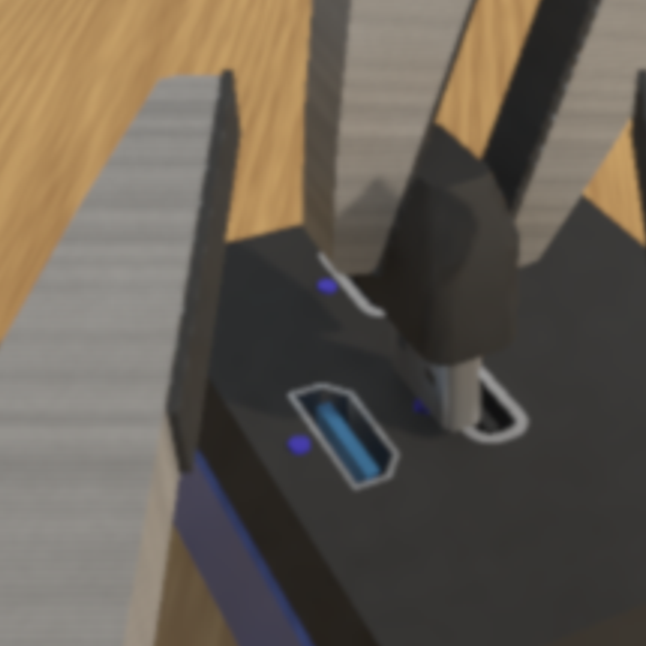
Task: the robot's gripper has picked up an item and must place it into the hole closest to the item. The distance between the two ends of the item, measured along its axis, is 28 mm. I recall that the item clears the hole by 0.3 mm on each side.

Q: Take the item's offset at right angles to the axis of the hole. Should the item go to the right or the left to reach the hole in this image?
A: The right

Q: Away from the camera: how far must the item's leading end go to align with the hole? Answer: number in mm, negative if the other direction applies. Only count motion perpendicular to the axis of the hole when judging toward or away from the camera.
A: +2.3

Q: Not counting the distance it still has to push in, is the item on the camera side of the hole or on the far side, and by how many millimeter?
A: On the camera side, 2.3 mm.

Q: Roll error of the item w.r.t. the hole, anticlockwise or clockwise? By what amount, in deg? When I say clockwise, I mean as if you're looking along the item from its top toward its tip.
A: 0°

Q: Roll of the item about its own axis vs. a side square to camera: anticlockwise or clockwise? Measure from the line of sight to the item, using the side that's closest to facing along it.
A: anticlockwise
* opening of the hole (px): (468, 392)
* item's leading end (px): (434, 391)
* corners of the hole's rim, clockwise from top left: (417, 361), (455, 350), (523, 425), (482, 439)
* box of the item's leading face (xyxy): [386, 349, 484, 436]
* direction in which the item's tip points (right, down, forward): [0.00, 0.88, 0.47]
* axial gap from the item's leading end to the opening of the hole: 1.8 mm
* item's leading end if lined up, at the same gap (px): (469, 379)
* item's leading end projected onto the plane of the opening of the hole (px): (433, 405)
